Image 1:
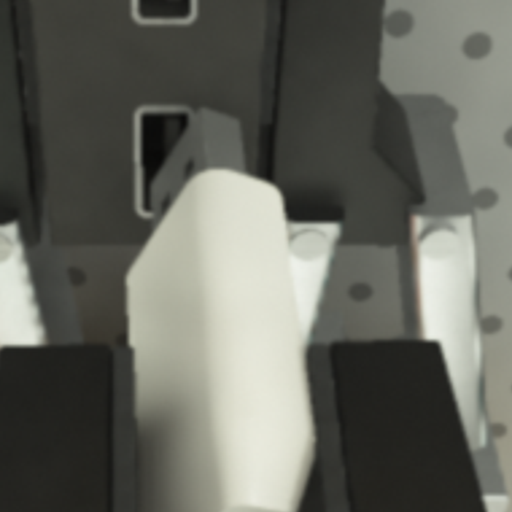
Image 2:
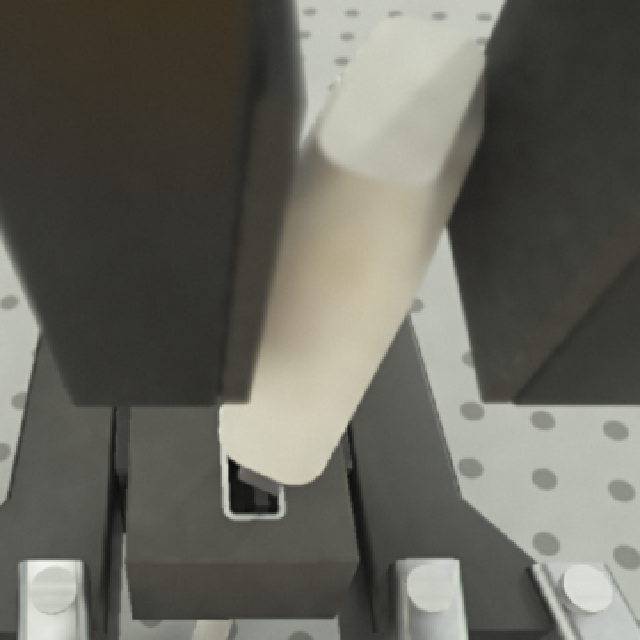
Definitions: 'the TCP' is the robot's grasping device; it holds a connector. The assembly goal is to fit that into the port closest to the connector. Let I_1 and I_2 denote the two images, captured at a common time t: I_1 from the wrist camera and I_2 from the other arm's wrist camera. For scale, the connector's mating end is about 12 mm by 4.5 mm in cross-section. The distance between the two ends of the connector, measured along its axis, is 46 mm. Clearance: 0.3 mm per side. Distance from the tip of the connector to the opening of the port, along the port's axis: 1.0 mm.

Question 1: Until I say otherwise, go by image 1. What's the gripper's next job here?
Swing the connector's back end 9° to the near side, pivoting on its tip. Twist it 26° counterclockwise, as seen from its back end. Shift the connector 3.0 mm left and 1.7 mm to the far side. Then guide it straight in.
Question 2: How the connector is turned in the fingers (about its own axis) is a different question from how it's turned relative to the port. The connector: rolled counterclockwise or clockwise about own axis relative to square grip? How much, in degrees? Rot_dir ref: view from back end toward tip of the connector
Clockwise, 26°
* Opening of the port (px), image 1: (164, 163)
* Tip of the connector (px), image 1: (193, 153)
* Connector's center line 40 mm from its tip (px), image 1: (223, 480)
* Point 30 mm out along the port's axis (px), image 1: (170, 360)
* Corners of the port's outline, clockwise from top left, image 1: (139, 111), (189, 111), (187, 212), (141, 212)
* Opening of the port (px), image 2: (251, 459)
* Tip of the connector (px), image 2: (279, 438)
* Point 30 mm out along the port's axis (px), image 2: (280, 252)
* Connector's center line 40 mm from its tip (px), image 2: (375, 176)
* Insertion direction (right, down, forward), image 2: [0.00, 0.61, 0.79]
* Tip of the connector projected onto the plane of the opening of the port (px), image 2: (278, 443)
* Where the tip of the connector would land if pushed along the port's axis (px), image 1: (193, 148)
